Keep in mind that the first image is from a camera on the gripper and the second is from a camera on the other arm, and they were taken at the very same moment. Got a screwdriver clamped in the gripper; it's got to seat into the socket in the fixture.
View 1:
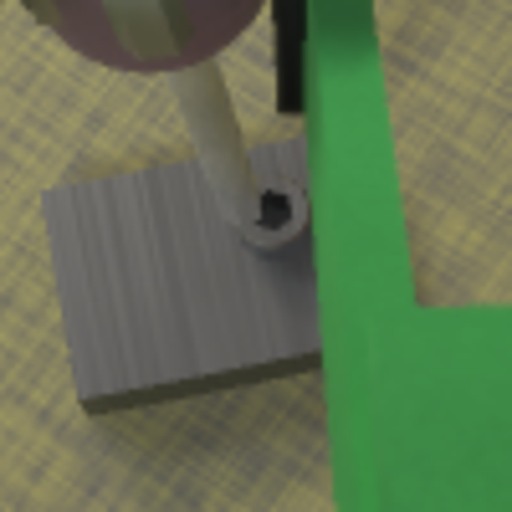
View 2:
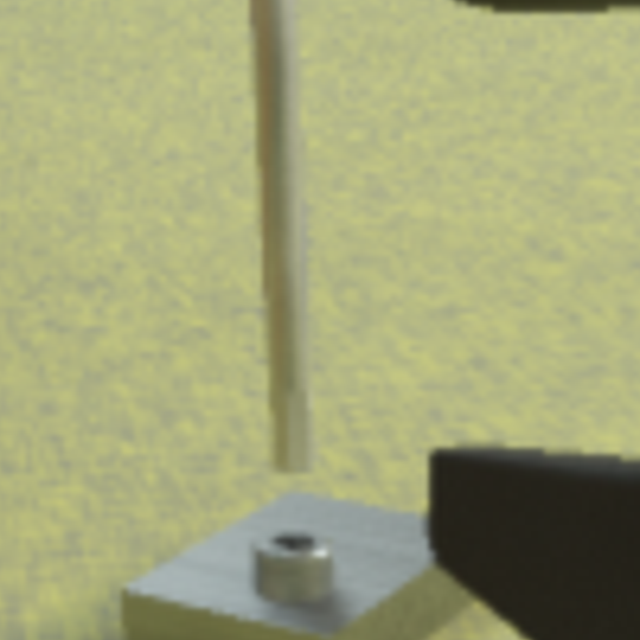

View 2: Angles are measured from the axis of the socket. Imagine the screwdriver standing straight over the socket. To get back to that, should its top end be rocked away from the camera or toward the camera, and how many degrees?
Toward the camera, 3.4 degrees.
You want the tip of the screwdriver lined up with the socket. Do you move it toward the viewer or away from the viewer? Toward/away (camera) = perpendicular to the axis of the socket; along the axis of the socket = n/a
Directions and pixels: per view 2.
toward
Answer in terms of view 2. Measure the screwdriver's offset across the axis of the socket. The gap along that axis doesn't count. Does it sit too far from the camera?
Yes.
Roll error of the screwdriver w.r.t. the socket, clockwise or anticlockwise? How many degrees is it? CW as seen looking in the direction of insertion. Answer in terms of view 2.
Hard to tell from this view: probably between 28.0 degrees clockwise and 1.0 degrees anticlockwise. A closer look or another angle would help.
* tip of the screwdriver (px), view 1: (243, 208)
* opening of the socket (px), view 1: (271, 210)
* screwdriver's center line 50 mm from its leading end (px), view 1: (197, 82)
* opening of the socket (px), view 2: (292, 541)
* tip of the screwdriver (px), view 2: (294, 469)
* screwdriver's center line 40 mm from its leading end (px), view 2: (279, 133)
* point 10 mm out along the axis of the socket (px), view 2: (291, 461)
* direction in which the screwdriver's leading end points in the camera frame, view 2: [0.04, 0.98, 0.21]
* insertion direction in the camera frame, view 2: [0.01, 0.96, 0.27]
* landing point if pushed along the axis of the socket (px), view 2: (296, 529)
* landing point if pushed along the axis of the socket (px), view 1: (247, 228)
